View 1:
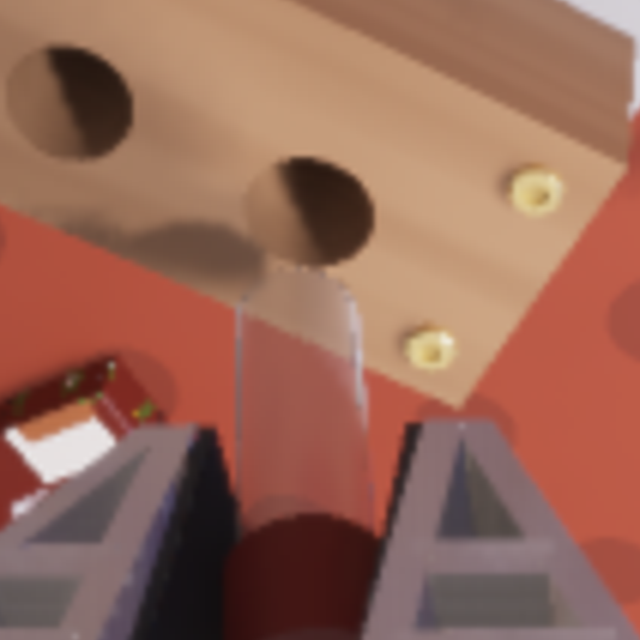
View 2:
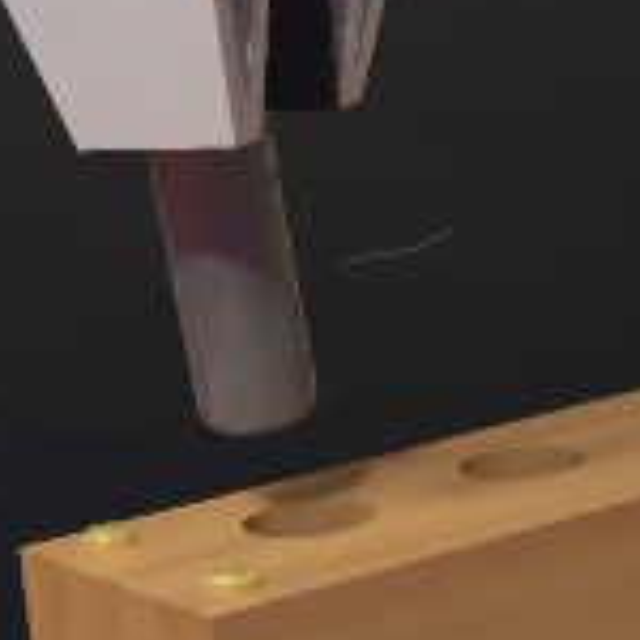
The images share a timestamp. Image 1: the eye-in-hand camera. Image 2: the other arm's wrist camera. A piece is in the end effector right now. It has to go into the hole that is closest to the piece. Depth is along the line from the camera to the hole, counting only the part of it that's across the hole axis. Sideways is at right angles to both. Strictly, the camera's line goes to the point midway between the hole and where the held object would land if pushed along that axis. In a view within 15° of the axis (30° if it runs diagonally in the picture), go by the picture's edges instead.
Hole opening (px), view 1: [309, 213]
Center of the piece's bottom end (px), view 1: [296, 312]
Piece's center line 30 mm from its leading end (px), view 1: [308, 566]
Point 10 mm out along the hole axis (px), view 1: [287, 283]
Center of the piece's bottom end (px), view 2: [260, 411]
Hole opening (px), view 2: [308, 519]
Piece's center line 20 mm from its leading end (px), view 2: [216, 186]
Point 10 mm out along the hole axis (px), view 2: [297, 403]
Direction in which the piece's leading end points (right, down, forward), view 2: [0.16, 0.87, 0.47]
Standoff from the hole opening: 0.93 cm
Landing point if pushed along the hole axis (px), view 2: [271, 518]
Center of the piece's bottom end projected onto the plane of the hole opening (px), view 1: [315, 247]
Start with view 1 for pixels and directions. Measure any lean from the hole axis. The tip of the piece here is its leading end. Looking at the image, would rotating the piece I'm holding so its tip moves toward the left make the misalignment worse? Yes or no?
Yes
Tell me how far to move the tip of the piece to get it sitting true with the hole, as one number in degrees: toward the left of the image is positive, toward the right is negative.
-11°
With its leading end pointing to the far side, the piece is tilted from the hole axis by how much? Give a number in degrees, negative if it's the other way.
+5
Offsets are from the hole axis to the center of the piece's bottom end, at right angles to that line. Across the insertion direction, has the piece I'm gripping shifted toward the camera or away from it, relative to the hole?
It has shifted away from the camera.
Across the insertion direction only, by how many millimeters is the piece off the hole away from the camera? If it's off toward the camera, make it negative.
+3.2 mm
